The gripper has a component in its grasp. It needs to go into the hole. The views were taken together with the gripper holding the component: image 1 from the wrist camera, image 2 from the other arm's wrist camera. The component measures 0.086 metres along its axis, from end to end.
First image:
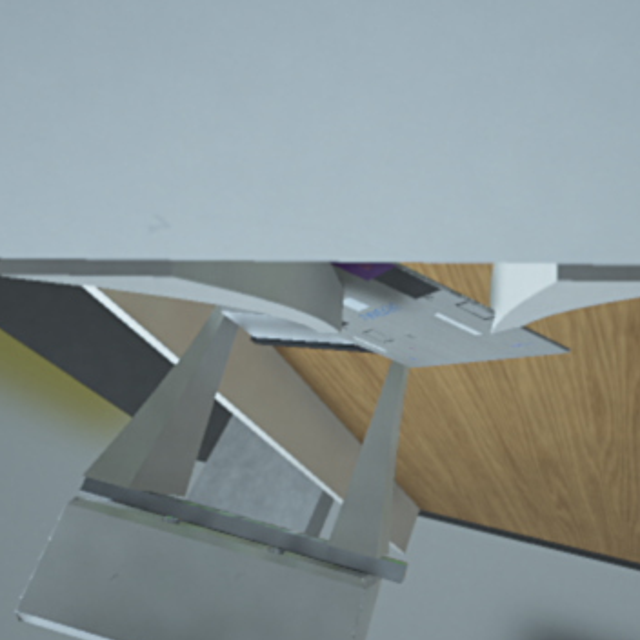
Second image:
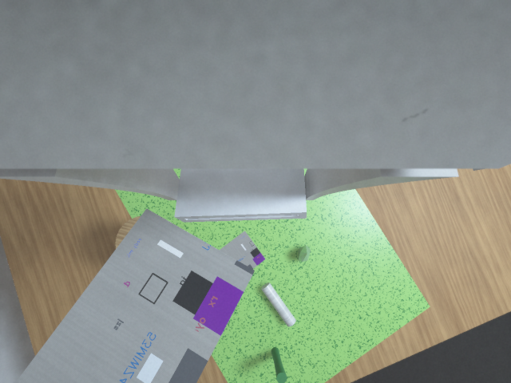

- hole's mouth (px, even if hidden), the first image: [312, 304]
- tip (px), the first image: [339, 335]
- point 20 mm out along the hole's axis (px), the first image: [298, 285]
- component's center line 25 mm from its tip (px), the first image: [363, 328]
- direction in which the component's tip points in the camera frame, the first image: [-0.44, 0.12, 0.89]
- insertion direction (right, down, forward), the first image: [0.00, 0.28, 0.96]
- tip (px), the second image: [199, 238]
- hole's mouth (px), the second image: [240, 217]
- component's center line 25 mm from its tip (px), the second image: [164, 294]
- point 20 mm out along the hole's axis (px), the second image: [238, 260]
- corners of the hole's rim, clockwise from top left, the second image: [186, 218], [296, 215], [296, 216], [188, 219]
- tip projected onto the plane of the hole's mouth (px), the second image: [202, 210]
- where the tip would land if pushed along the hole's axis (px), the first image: [346, 345]
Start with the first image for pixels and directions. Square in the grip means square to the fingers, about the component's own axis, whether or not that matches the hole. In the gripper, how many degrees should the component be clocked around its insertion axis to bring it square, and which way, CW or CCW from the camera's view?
20° CCW
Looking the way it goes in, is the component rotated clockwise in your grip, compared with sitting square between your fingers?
Yes
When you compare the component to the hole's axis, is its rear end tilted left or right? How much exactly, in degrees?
26 degrees right
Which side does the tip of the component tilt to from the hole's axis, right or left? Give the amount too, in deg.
26 degrees left
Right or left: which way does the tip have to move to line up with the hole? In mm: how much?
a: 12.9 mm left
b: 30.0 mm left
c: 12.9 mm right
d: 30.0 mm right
a
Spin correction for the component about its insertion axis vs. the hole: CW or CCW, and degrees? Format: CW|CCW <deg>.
CCW 14
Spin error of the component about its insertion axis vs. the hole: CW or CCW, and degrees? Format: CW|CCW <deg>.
CW 14
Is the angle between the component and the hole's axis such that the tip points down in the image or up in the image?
up
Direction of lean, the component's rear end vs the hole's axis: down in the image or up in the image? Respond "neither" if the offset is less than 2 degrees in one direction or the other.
down
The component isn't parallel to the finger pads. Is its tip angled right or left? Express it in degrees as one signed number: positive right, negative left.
-26
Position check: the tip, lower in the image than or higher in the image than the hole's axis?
lower
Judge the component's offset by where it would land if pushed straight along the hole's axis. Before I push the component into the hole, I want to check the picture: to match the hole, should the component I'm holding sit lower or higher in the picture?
higher
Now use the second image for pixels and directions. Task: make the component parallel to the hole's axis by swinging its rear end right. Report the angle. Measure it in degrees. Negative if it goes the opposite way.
28
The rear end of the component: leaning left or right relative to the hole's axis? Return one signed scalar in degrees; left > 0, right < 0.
28
